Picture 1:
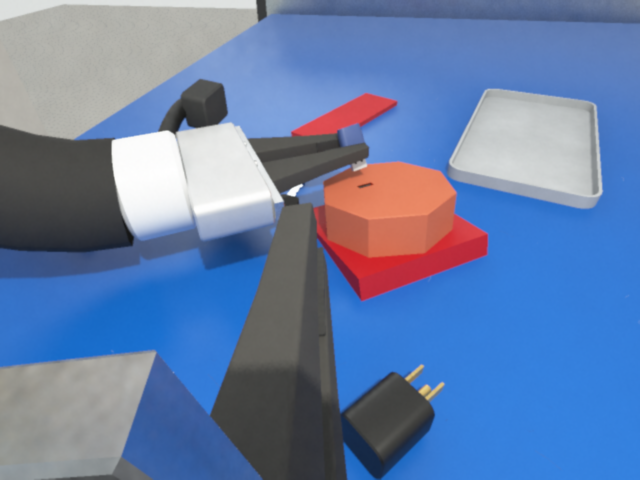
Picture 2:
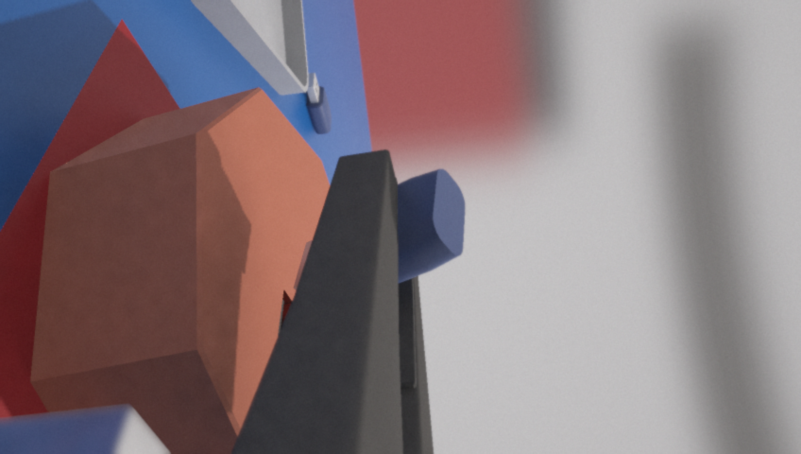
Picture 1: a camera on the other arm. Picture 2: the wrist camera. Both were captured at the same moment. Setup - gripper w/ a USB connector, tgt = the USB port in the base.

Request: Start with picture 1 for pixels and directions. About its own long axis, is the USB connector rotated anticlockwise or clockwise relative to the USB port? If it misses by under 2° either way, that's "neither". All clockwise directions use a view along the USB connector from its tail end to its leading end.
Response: clockwise
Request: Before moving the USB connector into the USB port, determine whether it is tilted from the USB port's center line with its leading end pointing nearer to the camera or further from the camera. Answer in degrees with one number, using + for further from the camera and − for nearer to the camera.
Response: -14
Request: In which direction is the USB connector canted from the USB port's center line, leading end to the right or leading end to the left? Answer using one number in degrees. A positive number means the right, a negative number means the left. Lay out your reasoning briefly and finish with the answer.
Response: Leading end at x=359, y=168
30 mm back along its center line: x=348, y=131
If it were straight, that would be at x=358, y=131
The difference has a component of 10.0 px to the left
At about 1.33 px/mm, that's 10.0 / 1.33 = 7.5 mm
Its tail end leans asin(7.5 / 30) = 14° that way, so its leading end points to the right
Answer: 14
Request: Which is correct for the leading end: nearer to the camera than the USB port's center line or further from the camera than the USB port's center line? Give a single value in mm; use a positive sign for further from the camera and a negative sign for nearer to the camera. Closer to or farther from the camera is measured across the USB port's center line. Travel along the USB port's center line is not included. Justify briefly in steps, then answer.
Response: Picture 1: leading end at x=359, y=168, USB port at x=365, y=185
Picture 2: leading end at x=306, y=271, USB port at x=285, y=319
Let g be the gap along the axis, d the offset away from picture 1's camera, and s the offset to the right in picture 1
s ≈ -4.3 mm
In picture 1 it looks 13.0 mm out along the axis: 0.91 g + 0.42 d = 13.0
In picture 2 it looks -8.4 mm across the axis (down is positive): -0.93 d - 0.37 s = -8.4
Solving: g = 9.3 mm, d = 10.7 mm
Answer: 10.7
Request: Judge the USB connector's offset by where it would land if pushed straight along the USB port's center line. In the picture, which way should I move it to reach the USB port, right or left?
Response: right
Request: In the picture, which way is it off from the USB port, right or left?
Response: left
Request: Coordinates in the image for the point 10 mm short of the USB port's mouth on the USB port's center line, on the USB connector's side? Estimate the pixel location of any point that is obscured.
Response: x=365, y=173
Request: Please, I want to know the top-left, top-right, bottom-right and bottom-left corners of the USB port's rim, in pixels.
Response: x=356, y=186, x=370, y=182, x=374, y=184, x=359, y=188
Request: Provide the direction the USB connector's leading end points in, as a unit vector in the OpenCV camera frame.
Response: [0.30, 0.91, 0.27]
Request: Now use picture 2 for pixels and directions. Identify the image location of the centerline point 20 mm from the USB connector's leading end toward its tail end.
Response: x=387, y=237
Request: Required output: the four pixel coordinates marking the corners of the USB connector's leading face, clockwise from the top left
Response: x=305, y=242, x=319, y=255, x=307, y=301, x=292, y=288
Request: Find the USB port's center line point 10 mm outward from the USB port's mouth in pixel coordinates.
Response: x=330, y=310
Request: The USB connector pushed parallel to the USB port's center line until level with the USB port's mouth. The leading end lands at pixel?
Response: x=263, y=280
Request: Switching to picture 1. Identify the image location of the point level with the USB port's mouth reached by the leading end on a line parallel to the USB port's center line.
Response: x=359, y=179
